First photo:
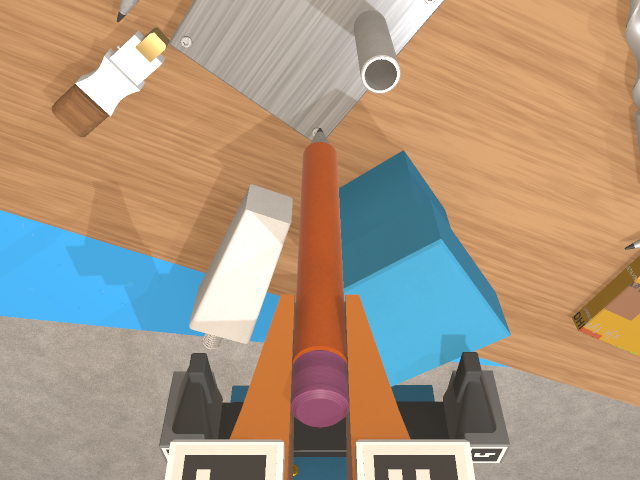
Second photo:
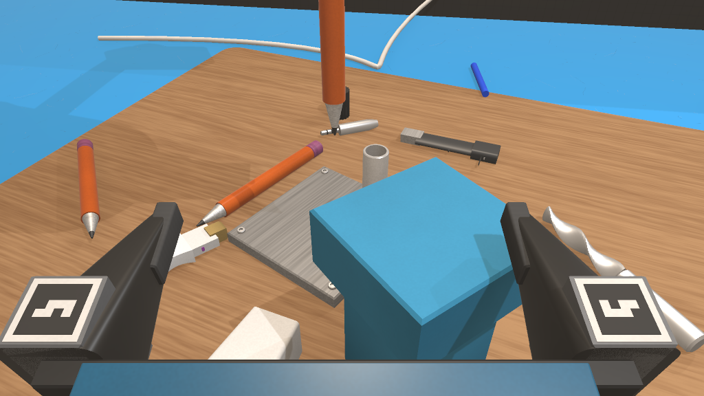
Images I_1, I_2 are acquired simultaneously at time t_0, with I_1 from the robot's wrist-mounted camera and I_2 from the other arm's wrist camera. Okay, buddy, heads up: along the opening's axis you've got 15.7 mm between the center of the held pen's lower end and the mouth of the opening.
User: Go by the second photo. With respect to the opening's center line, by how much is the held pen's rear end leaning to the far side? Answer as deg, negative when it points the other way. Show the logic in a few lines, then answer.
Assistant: If it were straight, the held pen would be seen about 59° from end-on
It's seen about 59° from end-on
Its rear end leans 59 - 59 = 0°
Final answer: 0
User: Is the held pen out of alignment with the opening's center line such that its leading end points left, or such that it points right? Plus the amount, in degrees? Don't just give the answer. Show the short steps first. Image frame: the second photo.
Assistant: Leading end at (334, 134)
50 mm back along its center line: (332, 24)
If it were straight, that would be at (332, 24)
The difference has a component of 0.0 px left
At about 2.56 px/mm, that's 0.0 / 2.56 = 0.0 mm
Its rear end leans asin(0.0 / 50) = 0° that way
Final answer: 0°
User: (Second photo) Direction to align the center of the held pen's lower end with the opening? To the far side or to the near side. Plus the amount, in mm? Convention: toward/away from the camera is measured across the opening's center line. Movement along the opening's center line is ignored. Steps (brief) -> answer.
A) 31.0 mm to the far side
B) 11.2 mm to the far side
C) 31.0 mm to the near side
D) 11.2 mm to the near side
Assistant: The second photo: leading end at (334, 134), opening at (376, 150)
The first photo: leading end at (319, 129), opening at (380, 75)
Let g be the gap along the axis, d the offset away from the second photo's camera, and s the offset to the right in the second photo
s ≈ -19.5 mm
In the second photo it looks 6.6 mm out along the axis: 0.84 g + 0.54 d + 0.03 s = 6.6
In the first photo it looks 11.1 mm out along the axis: 0.38 g - 0.89 d + 0.25 s = 11.1
Solving: g = 15.8 mm, d = -11.2 mm
Final answer: B
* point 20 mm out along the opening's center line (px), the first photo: (386, 101)
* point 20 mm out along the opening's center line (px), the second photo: (377, 114)
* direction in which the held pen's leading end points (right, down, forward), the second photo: [0.00, 0.78, 0.62]
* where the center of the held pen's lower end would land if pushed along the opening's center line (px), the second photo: (335, 163)
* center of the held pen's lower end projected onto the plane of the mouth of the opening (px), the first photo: (319, 107)
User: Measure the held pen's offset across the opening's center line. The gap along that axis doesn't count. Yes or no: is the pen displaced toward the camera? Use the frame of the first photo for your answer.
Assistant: No
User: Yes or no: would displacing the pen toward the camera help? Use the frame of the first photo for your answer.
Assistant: Yes
